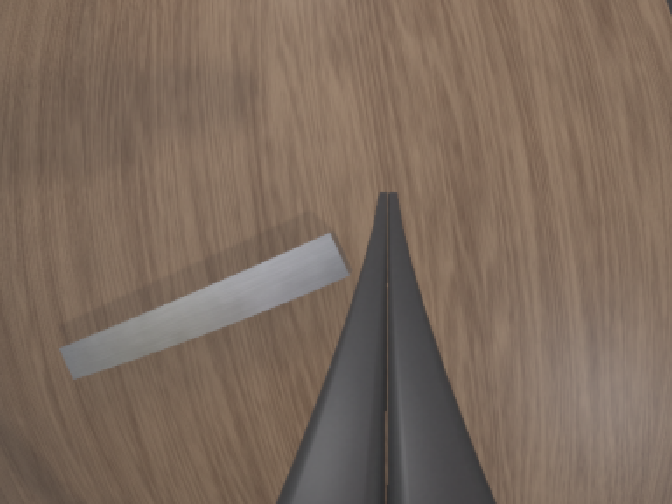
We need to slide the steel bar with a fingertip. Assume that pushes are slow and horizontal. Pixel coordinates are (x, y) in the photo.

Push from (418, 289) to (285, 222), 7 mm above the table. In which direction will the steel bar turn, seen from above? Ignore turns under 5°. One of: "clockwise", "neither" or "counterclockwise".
counterclockwise
